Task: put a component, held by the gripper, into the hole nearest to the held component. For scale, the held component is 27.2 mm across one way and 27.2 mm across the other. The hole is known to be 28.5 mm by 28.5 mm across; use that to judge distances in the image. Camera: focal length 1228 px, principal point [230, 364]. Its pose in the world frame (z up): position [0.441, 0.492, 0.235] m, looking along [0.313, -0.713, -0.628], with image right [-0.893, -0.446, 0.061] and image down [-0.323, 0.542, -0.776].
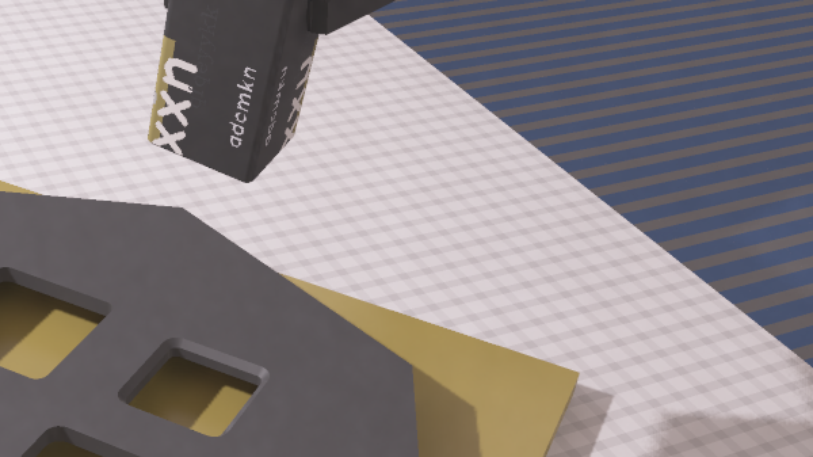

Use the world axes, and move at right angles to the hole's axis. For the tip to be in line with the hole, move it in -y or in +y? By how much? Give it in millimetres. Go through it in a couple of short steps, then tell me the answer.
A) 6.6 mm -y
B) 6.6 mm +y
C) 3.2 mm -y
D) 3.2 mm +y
Move right ≈ -3.1 mm, along [-0.90, -0.43, 0.00]
Move away from the camera ≈ -5.9 mm, along [0.43, -0.90, 0.00]
y: -3.1 × -0.43 + -5.9 × -0.9 = 6.6 mm
=> B

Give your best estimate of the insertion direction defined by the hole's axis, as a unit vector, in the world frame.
[0.00, 0.00, -1.00]

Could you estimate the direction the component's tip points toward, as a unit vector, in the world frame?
[0.13, 0.00, -0.99]

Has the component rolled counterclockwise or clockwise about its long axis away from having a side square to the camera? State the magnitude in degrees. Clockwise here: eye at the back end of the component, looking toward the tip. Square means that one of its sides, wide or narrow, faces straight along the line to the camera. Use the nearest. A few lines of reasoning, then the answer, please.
Across its tip, its midline runs from [174, 119] to [270, 159]
Square to the camera, that would run from [168, 128] to [274, 150]
So it's rolled about 19° clockwise
=> clockwise, 19 deg

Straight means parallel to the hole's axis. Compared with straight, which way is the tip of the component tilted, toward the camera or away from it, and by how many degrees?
Away from the camera, 3°

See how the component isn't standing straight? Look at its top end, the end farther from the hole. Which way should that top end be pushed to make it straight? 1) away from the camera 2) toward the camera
1

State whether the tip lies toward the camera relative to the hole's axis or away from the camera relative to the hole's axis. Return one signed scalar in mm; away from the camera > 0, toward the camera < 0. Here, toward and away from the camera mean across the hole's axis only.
5.9

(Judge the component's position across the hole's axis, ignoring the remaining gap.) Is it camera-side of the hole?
No.

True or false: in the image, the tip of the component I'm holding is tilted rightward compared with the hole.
False

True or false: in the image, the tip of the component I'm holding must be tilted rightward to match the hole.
True

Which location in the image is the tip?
[221, 139]

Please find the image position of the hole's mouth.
[194, 384]

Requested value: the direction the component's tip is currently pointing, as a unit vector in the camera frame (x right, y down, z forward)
[-0.18, 0.73, 0.67]

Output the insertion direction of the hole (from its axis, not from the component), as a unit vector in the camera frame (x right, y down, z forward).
[-0.06, 0.78, 0.63]

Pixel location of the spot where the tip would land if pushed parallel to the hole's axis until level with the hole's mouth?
[207, 371]

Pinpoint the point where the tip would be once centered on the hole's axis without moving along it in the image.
[207, 151]
